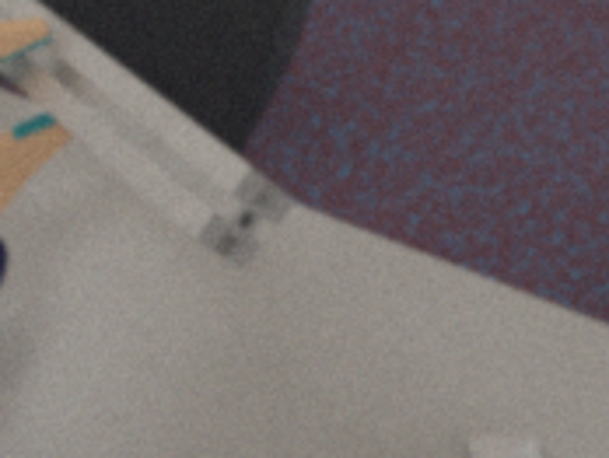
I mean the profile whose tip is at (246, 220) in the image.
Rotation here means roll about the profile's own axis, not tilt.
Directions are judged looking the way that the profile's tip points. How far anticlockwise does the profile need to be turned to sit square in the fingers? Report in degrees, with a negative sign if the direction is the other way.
17.9
